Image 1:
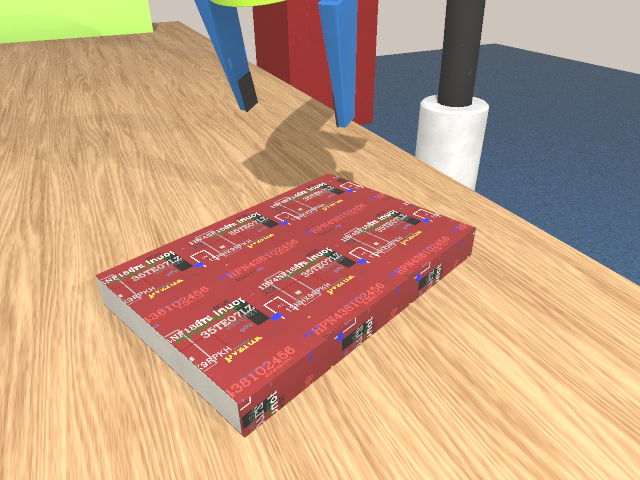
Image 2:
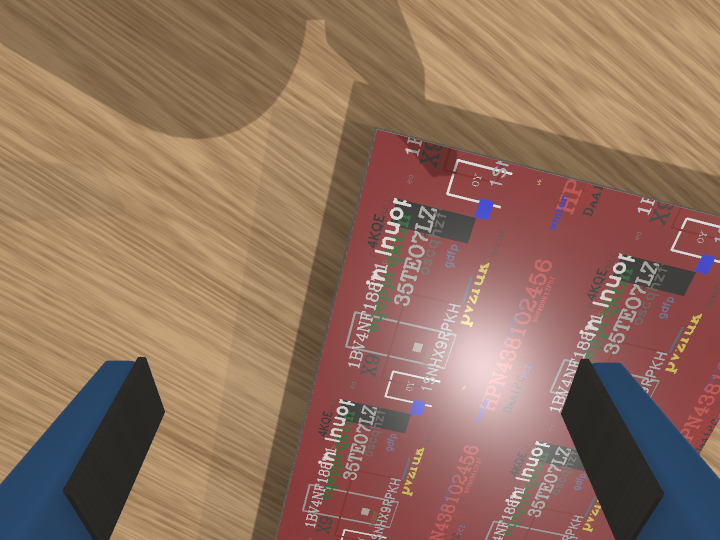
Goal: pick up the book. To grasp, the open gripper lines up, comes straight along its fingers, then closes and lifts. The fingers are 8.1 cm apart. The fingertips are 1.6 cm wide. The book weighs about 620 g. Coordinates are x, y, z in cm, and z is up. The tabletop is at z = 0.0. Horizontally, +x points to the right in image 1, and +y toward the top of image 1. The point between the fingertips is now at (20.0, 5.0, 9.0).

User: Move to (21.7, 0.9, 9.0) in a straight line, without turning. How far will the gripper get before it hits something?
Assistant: All the way
